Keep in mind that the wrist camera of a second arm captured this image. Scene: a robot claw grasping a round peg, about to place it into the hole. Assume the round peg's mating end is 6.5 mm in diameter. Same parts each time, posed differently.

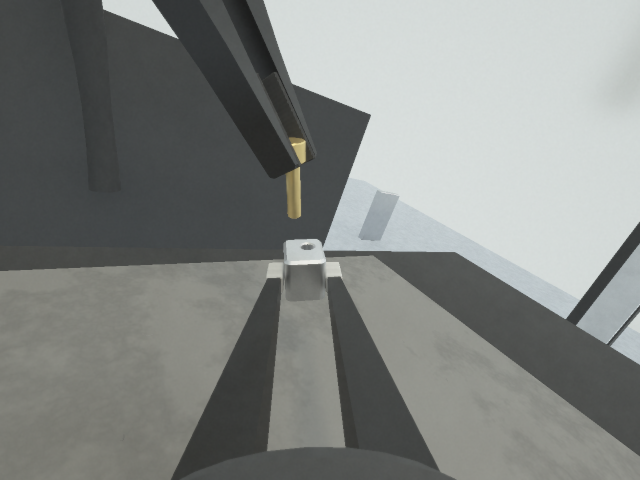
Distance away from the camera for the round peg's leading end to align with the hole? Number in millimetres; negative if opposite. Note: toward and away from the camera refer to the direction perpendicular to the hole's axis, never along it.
-3
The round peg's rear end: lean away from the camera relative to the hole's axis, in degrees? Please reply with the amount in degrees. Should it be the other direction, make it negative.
-3
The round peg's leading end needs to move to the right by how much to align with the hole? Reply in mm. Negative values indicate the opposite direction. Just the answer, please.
+6

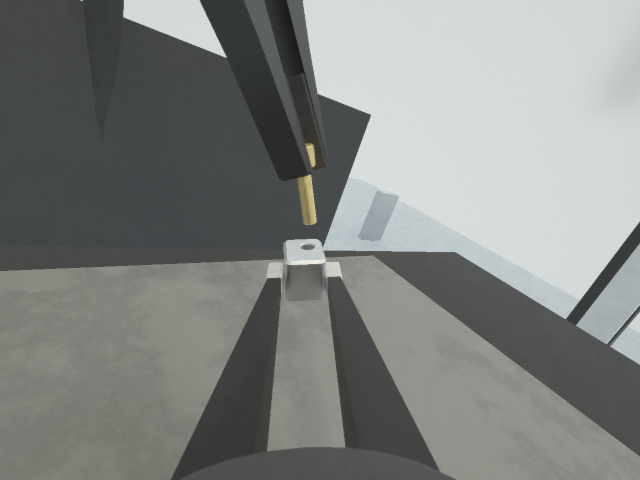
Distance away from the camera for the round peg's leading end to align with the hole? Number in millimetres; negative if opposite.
+1
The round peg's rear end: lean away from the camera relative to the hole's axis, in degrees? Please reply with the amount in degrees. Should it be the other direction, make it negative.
+2
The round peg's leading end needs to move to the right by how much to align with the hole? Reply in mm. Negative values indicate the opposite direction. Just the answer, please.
-1

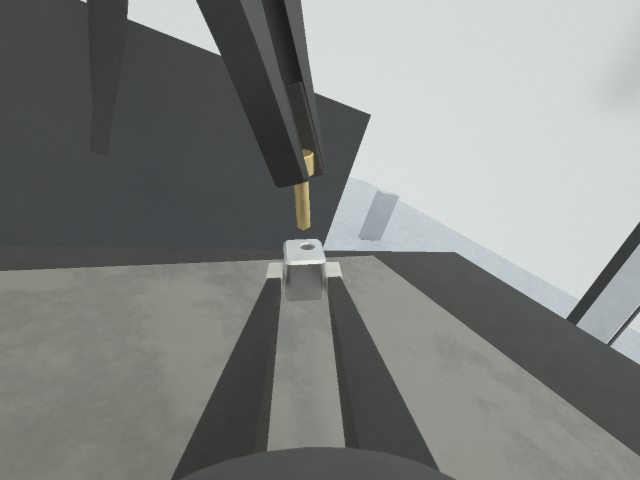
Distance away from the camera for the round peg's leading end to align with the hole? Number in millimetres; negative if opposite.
0
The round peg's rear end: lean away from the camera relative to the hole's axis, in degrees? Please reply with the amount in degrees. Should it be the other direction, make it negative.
-5
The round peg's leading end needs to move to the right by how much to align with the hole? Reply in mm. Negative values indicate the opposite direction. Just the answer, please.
+2

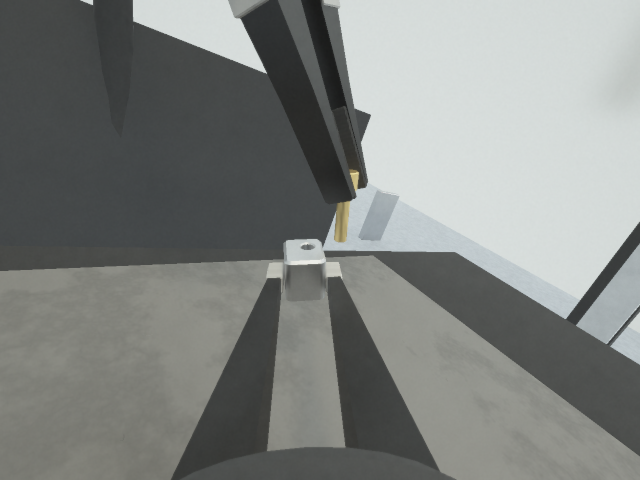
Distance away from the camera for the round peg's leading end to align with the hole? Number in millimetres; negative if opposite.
-7
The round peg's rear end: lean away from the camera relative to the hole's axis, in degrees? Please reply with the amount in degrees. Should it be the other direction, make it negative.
+5
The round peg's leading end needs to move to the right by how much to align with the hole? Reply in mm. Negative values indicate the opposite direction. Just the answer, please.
-17

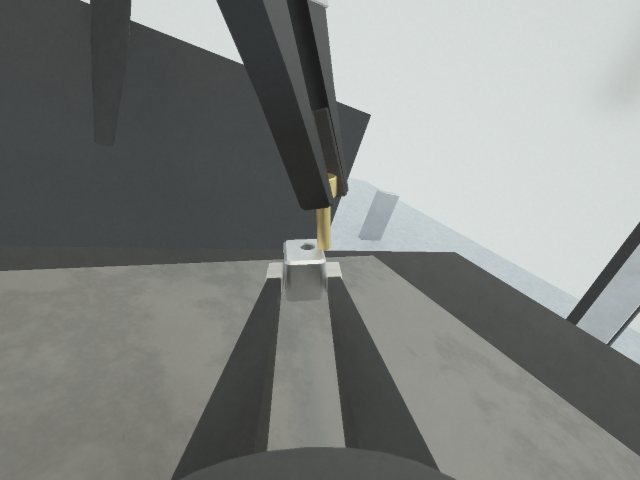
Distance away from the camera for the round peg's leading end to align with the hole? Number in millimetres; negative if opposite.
+2
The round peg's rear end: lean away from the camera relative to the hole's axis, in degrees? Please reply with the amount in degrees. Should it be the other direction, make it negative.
0
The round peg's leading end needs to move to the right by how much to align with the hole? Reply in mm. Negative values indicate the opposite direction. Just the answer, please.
-8

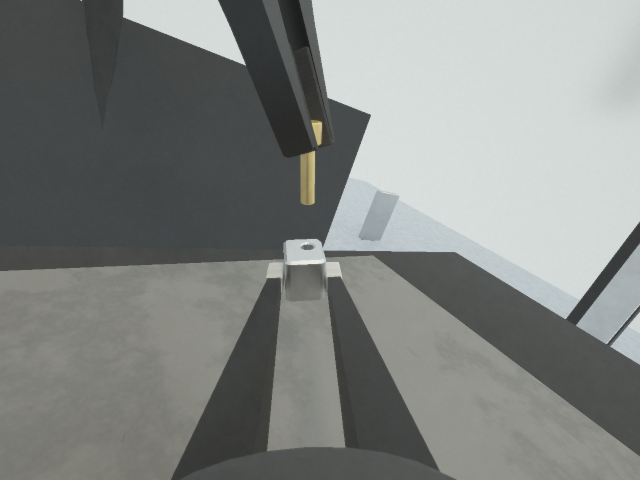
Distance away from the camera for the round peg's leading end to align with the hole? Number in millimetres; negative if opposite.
0
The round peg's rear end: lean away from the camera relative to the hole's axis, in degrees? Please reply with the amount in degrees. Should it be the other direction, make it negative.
0
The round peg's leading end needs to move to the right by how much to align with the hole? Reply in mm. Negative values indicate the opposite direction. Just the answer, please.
0

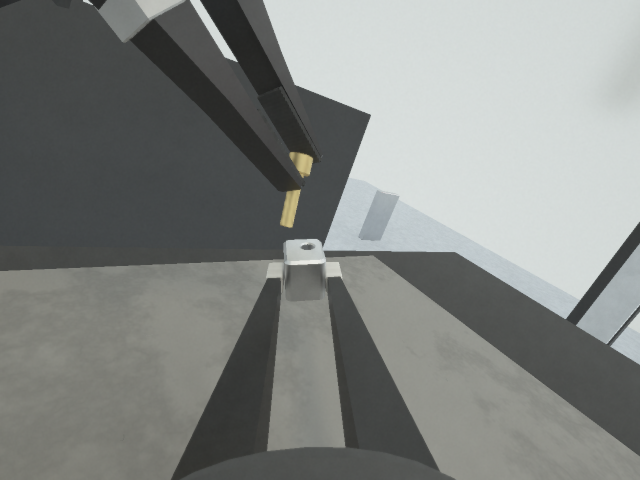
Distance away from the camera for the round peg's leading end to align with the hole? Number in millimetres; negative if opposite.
-5
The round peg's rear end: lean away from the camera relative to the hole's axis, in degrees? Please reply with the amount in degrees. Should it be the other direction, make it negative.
+23
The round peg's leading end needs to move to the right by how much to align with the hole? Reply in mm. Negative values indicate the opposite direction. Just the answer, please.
+11

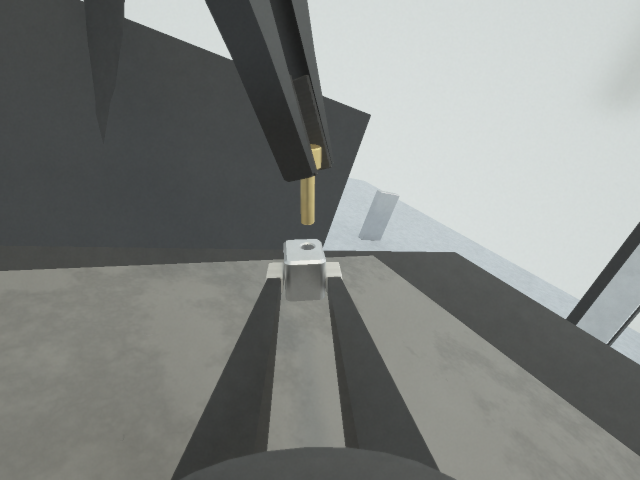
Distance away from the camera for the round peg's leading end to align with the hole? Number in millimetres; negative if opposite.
0
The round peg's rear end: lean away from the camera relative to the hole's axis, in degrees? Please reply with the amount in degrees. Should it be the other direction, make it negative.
0
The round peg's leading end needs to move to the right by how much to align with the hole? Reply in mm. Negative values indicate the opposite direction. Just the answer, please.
0
